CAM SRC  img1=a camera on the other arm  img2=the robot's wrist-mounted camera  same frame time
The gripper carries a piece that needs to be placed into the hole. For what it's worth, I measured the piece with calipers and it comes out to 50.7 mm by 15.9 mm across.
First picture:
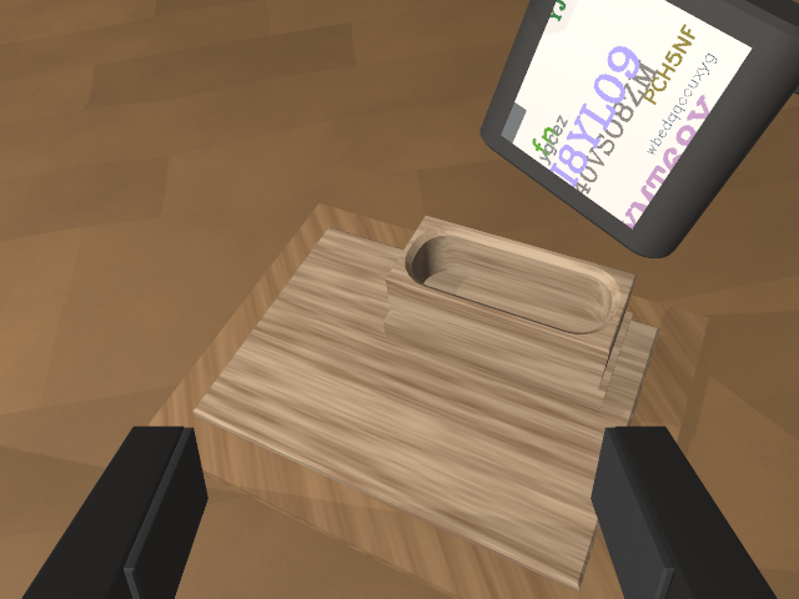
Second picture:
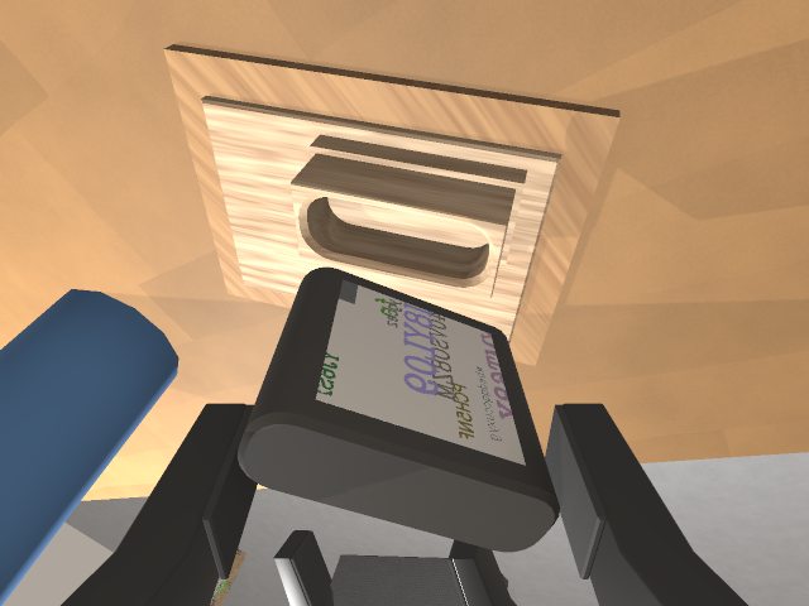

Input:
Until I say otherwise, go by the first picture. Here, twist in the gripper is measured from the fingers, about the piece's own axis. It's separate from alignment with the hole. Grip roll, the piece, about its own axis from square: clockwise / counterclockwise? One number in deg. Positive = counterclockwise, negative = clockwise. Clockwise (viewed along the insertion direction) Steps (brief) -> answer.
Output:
Across its leading end, its midline runs from (491, 129) to (664, 253)
Square in the fingers, that would run from (472, 143) to (675, 232)
So it's rolled about 23° clockwise
So: -23
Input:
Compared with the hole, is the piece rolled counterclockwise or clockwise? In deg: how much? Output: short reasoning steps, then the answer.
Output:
Across its leading end, its midline runs from (491, 129) to (664, 253)
Matched to the hole, that would run from (475, 140) to (675, 237)
So it's rolled about 19° clockwise
So: 19° clockwise
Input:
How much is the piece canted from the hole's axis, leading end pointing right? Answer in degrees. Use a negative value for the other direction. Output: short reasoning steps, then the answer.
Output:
Leading end at (572, 187)
30 mm back along its center line: (641, 61)
If it were straight, that would be at (592, 66)
The difference has a component of 50.7 px right
At about 5.59 px/mm, that's 50.7 / 5.59 = 9.1 mm
Its tail end leans asin(9.1 / 30) = 18° that way, so its leading end points left
So: -18
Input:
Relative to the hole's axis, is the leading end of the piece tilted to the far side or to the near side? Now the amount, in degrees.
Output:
10° to the near side
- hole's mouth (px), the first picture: (508, 276)
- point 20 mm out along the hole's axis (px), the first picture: (511, 223)
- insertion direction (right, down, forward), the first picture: [0.09, 0.61, 0.79]
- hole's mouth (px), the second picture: (393, 242)
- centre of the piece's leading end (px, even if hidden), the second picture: (404, 323)
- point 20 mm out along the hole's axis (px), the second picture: (371, 286)
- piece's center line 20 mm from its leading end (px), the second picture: (404, 377)
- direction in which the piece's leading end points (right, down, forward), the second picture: [0.00, -0.50, 0.87]
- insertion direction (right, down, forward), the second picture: [0.27, -0.65, 0.71]
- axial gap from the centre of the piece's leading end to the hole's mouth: 33.2 mm
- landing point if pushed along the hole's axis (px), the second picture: (436, 242)
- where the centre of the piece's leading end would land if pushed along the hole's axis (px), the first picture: (557, 281)
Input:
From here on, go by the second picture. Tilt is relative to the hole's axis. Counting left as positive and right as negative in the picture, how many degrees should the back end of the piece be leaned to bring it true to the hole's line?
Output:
10°
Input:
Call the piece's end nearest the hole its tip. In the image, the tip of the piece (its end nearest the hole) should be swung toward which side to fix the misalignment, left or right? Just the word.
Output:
right
